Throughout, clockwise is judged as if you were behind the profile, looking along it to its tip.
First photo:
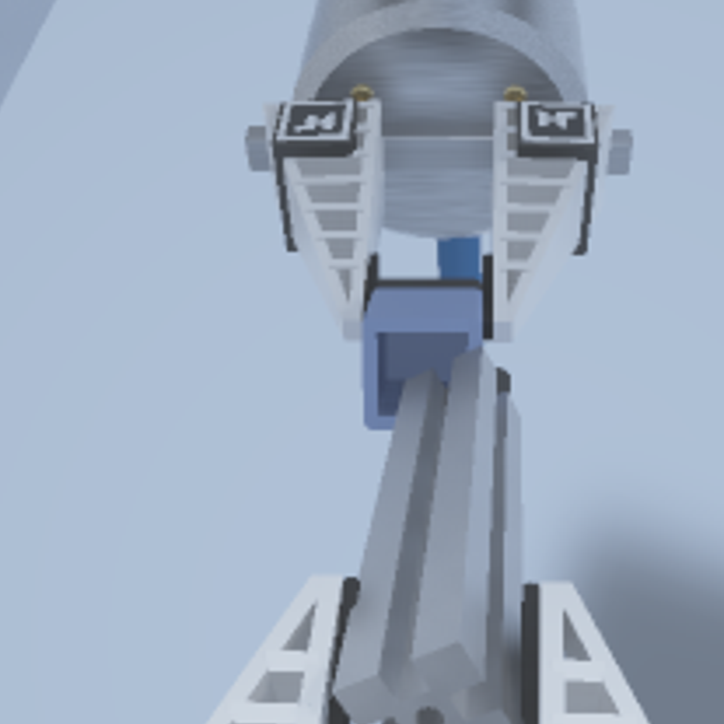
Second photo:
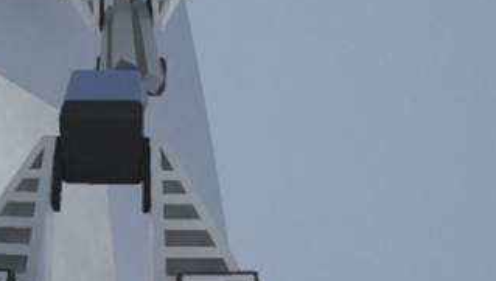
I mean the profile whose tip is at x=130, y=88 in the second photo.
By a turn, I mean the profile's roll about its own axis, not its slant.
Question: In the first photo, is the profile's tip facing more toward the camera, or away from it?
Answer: Away

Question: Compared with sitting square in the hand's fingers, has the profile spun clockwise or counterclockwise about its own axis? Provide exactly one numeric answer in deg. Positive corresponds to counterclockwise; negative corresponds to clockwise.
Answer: 28
